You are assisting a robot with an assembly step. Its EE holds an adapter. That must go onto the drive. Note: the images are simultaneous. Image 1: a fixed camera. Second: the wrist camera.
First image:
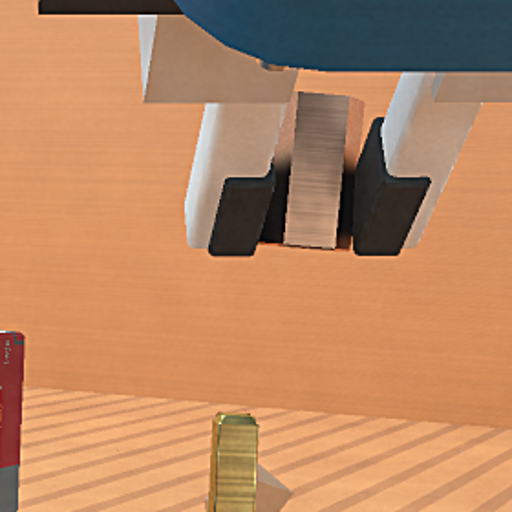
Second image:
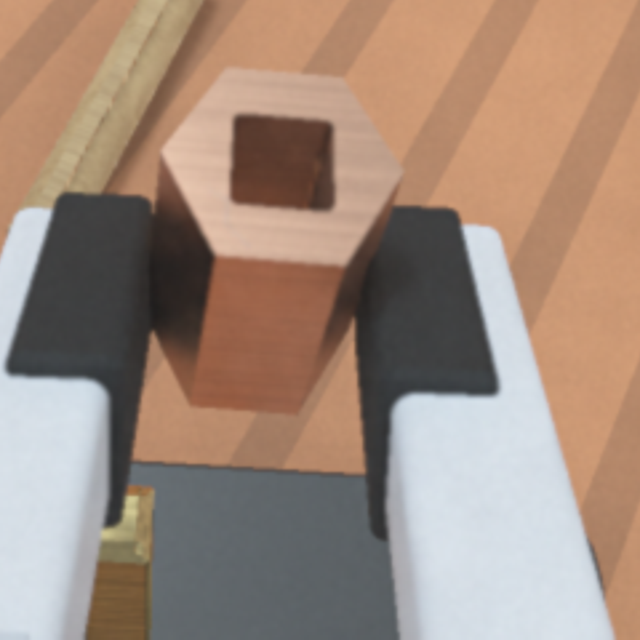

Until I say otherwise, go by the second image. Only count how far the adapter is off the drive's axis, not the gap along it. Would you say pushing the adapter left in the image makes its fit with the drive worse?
No
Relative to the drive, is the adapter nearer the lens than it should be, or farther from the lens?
Farther
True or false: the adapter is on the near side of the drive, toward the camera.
False
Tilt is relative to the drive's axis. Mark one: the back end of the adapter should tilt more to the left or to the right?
left
